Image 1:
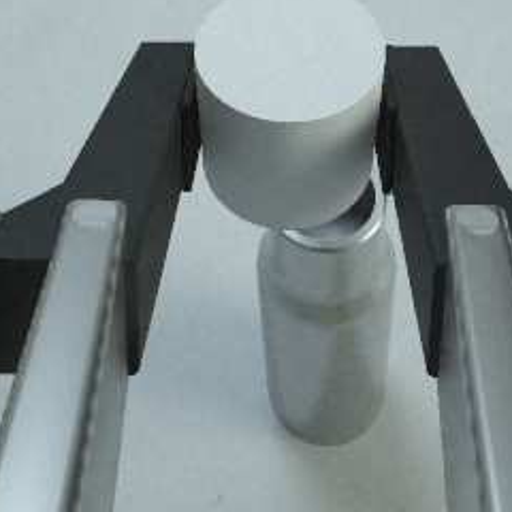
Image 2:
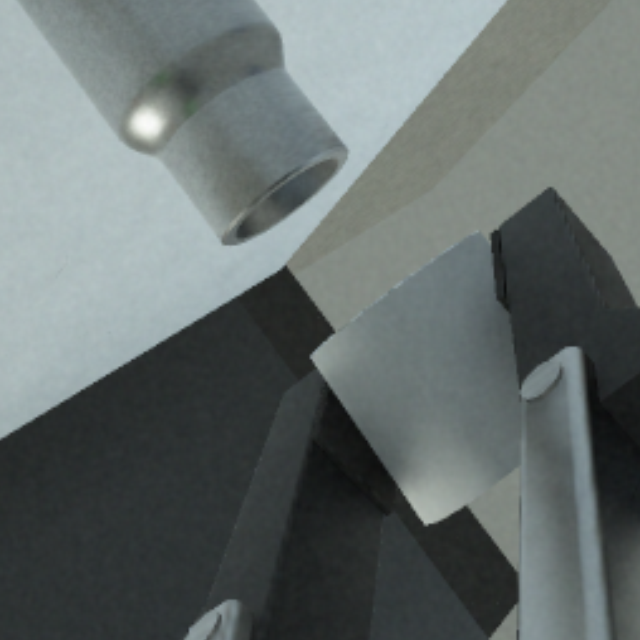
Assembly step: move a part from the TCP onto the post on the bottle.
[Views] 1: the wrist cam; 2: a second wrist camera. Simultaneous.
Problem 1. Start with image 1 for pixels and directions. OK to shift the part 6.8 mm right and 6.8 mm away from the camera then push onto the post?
No. Swing the part's back end 2.3° left, pivoting on its leading end. Then make that move, and push it straight on.
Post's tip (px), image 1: [326, 194]
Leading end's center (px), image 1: [288, 153]
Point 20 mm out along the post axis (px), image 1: [326, 127]
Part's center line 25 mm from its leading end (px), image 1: [290, 50]
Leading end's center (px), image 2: [396, 292]
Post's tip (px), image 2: [288, 198]
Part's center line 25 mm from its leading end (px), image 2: [504, 444]
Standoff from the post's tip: 22.0 mm
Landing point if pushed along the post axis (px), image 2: [302, 171]
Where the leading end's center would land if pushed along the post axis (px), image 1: [291, 227]

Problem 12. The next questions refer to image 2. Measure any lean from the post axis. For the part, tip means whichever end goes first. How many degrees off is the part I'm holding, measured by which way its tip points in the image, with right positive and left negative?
2.2°
